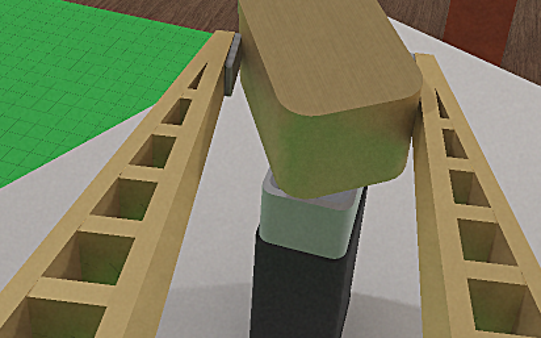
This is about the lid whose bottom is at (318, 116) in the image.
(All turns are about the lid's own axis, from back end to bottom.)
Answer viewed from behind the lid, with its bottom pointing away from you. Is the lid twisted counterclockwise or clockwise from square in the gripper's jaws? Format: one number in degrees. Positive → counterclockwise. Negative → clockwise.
23
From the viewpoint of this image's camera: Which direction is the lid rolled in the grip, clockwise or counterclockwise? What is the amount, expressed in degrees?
23 deg counterclockwise
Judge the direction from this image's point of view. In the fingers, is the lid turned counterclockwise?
Yes
